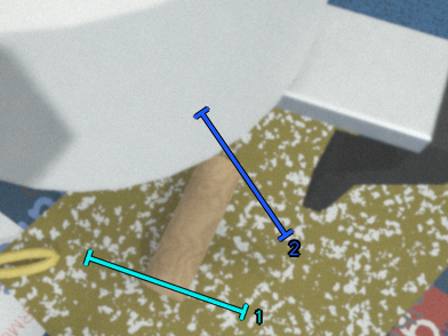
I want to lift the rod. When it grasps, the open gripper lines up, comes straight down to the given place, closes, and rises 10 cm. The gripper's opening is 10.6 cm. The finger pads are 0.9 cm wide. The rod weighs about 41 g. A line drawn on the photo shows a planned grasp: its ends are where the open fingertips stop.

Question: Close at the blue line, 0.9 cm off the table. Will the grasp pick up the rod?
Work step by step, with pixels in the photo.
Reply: Open fingertips: (201, 112) and (285, 235)
Way in: clear.
The fingers overlap it by 1.4 cm from their tips.
They meet a corner or a slope.
That's too steep for friction to hold.
Answer: No
